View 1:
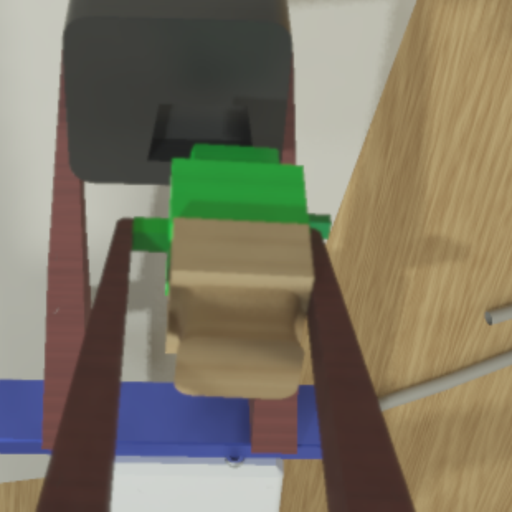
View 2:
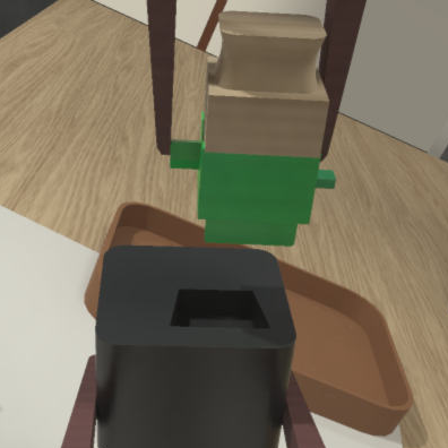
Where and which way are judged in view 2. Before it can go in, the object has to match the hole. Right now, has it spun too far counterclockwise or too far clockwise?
clockwise

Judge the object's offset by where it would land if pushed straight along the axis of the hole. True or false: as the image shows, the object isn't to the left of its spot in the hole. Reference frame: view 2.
True

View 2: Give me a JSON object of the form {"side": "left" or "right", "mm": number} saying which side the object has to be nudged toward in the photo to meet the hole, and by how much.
{"side": "left", "mm": 4.5}

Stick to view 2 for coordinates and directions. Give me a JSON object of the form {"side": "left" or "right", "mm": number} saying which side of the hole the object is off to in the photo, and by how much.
{"side": "right", "mm": 4.5}

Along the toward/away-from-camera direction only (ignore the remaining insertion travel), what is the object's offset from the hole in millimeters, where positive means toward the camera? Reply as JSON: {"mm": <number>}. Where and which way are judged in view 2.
{"mm": -5.9}

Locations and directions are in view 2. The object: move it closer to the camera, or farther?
Closer

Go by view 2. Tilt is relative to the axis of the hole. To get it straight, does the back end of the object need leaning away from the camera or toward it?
Away from the camera

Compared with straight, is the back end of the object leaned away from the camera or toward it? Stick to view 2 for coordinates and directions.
Toward the camera

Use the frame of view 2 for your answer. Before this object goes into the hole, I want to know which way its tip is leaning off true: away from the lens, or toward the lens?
Away from the lens
